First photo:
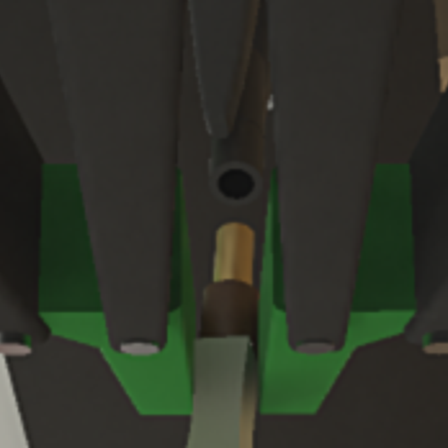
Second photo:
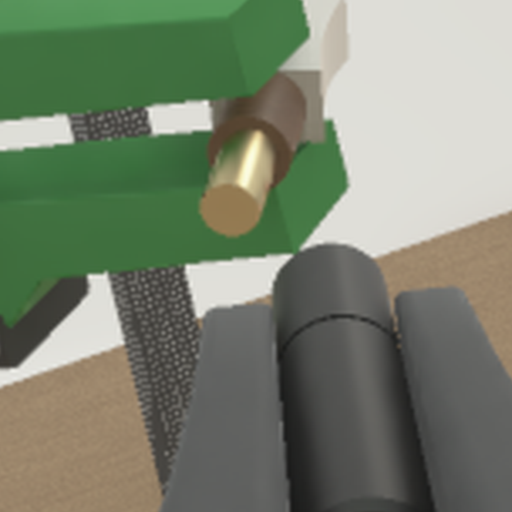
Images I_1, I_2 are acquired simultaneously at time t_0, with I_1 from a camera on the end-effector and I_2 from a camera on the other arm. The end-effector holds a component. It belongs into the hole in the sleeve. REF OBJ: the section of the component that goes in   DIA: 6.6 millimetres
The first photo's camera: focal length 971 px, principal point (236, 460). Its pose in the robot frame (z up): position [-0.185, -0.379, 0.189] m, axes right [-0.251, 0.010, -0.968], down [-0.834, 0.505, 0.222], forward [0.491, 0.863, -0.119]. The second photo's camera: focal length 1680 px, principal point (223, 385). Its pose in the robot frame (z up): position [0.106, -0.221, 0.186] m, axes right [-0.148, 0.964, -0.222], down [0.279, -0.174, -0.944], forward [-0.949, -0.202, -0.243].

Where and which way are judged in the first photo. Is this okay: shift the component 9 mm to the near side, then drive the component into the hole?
Not yet. That move goes the wrong way. Tilt the component's back end 12° to the near side, pivoting on its tip. Move the component 9 mm to the far side. Then push it straight in.
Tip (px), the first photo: (235, 234)
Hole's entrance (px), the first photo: (235, 184)
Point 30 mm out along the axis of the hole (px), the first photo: (231, 290)
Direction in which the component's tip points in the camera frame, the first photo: [0.05, -0.91, 0.41]
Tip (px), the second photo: (229, 210)
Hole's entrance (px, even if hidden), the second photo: (329, 295)
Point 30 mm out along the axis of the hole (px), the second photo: (309, 167)
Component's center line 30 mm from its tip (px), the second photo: (272, 90)
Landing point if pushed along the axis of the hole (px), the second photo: (234, 323)
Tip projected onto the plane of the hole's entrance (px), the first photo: (238, 144)
